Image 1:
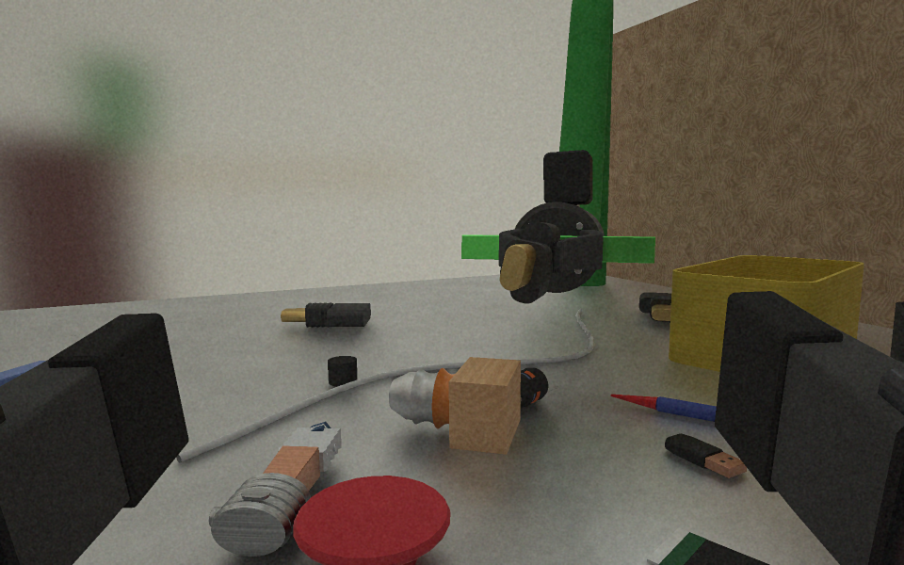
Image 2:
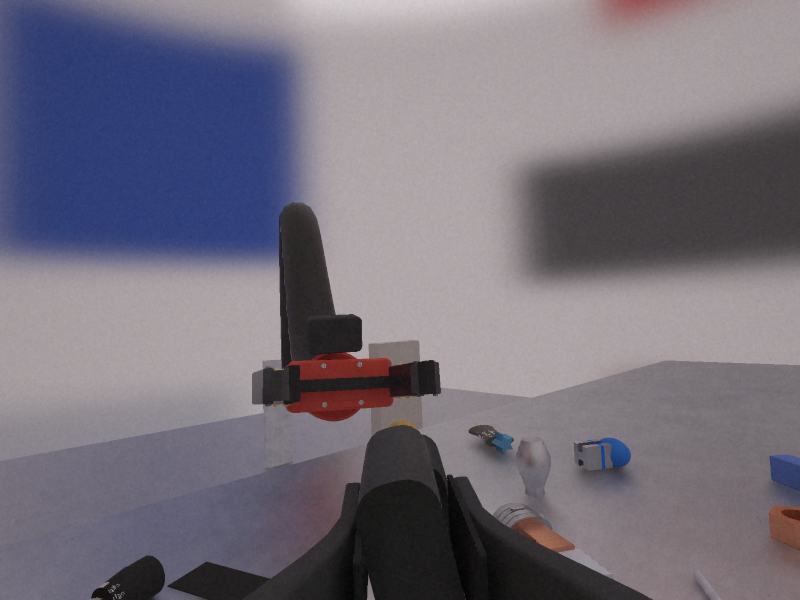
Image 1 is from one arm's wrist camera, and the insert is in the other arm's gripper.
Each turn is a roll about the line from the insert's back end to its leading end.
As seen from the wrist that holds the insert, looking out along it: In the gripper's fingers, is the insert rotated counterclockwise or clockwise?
Counterclockwise
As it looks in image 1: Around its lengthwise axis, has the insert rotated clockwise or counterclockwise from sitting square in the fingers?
Clockwise
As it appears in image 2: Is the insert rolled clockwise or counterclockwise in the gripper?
Counterclockwise
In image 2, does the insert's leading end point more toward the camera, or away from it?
Away
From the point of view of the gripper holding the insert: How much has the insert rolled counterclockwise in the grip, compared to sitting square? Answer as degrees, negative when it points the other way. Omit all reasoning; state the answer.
12
